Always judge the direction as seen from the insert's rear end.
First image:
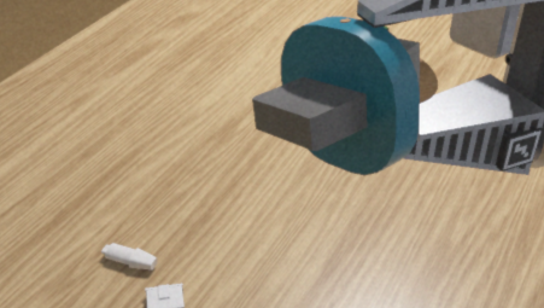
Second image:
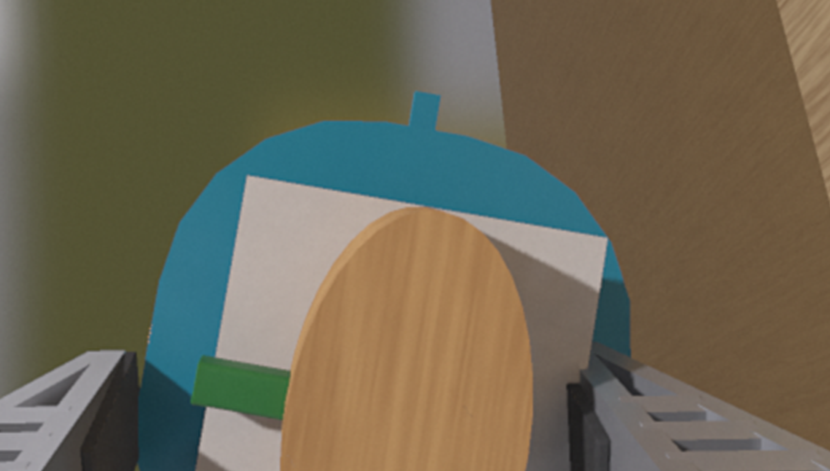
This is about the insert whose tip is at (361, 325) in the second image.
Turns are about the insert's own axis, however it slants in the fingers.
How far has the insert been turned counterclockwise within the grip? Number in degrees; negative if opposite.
-11.5
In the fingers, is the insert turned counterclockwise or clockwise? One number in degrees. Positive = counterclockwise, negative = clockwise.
-11.5
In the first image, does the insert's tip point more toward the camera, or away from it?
toward
